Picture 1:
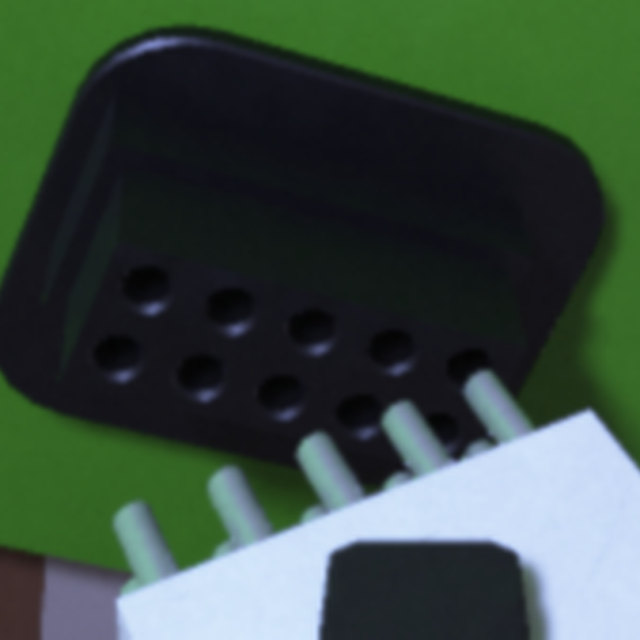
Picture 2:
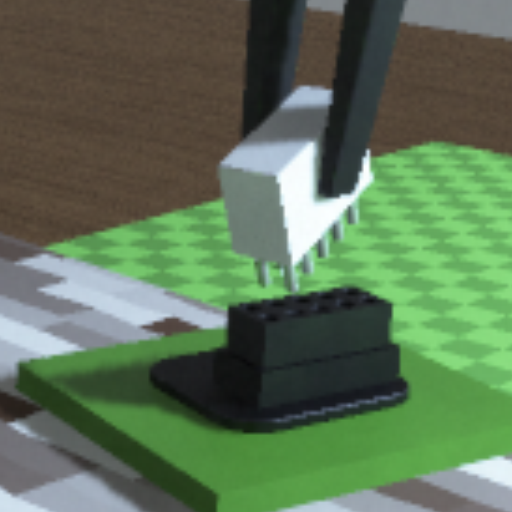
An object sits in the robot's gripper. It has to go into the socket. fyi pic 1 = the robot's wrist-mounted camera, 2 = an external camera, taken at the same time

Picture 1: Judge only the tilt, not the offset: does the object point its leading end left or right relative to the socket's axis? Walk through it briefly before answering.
Leading end at (315, 485)
10 mm back along its center line: (365, 572)
If it were straight, that would be at (322, 581)
The difference has a component of 43.9 px right
At about 12.49 px/mm, that's 43.9 / 12.49 = 3.5 mm
Its tail end leans asin(3.5 / 10) = 20° that way, so its leading end points left
=> left
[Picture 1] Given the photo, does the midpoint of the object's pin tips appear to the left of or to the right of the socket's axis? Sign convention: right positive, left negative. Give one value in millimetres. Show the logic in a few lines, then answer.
Leading end at (315, 485), socket at (296, 364)
Gap along the axis ≈ 13.8 mm
Pushed straight in, it lands at (307, 369)
Its miss has a component of 10.2 px right
Scale that way ≈ 10.81 px/mm
Offset = 10.2 / 10.81 = 0.9 mm
=> 0.9
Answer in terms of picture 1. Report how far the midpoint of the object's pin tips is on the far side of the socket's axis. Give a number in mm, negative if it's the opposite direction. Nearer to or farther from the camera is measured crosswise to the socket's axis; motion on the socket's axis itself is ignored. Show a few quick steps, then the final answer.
Picture 1: leading end at (315, 485), socket at (296, 364)
Picture 2: leading end at (309, 251), socket at (310, 303)
Let g be the gap along the axis, d the offset away from picture 1's camera, and s the offset to the right in picture 1
s ≈ 0.9 mm
In picture 1 it looks 9.8 mm out along the axis: 0.67 g + 0.74 d = 9.8
In picture 2 it looks 13.0 mm out along the axis: 0.95 g + 0.14 d - 0.27 s = 13.0
Solving: g = 13.8 mm, d = 0.7 mm
=> 0.7
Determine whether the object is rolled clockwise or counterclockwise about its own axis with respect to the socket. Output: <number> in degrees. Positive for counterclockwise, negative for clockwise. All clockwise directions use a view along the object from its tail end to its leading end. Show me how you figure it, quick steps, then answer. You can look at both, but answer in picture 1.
Across its leading end, its midline runs from (118, 561) to (493, 415)
Matched to the socket, that would run from (128, 493) to (479, 477)
So it's rolled about 23° counterclockwise
=> 23
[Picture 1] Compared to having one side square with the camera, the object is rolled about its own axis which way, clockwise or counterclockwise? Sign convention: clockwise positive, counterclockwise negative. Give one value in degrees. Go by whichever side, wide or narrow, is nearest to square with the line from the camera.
20
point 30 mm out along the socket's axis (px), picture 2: (317, 189)
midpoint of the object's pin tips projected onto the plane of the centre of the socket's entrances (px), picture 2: (306, 304)
